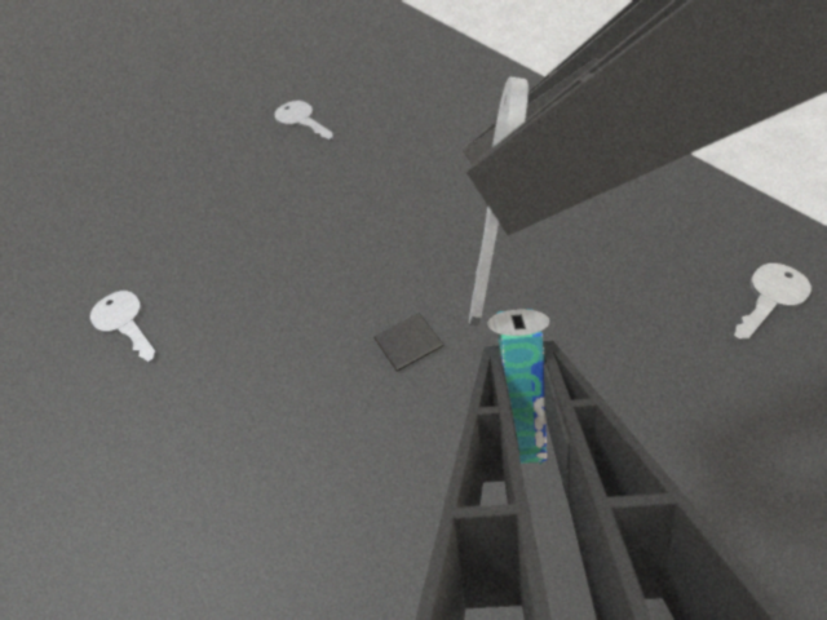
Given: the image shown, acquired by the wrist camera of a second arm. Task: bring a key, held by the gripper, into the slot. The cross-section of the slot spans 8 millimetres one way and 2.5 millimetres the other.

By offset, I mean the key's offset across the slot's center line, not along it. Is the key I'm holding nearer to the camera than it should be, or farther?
It's nearer than it should be.

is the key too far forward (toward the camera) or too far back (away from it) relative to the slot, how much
too far forward, 1.2 mm

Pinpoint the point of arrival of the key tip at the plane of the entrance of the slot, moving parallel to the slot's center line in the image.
(473, 327)

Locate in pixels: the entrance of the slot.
(518, 322)

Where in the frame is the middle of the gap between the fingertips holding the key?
(482, 187)

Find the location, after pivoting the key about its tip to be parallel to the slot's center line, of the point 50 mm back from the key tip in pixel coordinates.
(452, 84)

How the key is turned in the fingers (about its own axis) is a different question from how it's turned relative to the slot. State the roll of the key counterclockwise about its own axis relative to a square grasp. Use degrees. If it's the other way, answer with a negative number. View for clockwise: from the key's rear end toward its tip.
-1

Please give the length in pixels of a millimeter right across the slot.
4.6

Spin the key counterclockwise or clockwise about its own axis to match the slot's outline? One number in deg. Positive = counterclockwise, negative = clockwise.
+1

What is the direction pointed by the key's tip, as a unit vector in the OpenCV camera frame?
[-0.13, 0.94, 0.32]

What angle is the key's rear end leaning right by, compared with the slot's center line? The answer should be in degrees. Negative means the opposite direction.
+14

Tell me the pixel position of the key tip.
(473, 324)

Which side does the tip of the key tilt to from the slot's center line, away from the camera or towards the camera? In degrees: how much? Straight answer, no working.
towards, 6°

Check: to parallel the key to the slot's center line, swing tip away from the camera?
yes

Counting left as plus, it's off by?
9.9 mm

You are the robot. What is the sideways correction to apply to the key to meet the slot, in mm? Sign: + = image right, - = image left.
+9.9 mm

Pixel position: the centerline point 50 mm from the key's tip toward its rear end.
(515, 85)
